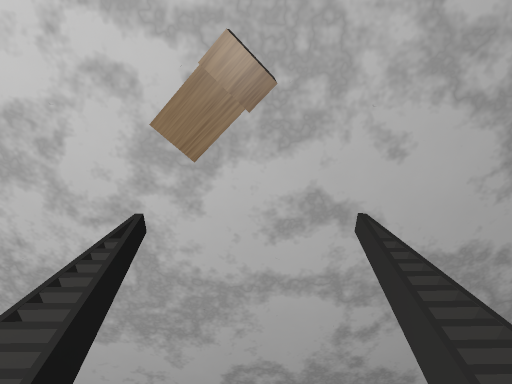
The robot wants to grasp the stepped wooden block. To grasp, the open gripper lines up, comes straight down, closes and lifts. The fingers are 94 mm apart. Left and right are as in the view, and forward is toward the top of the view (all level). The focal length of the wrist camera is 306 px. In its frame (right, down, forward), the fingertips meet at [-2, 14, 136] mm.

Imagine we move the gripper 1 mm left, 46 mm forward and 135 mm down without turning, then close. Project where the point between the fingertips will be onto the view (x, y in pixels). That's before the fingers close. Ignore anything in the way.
[249, 76]

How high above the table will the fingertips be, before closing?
24 mm

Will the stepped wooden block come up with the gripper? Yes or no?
Yes
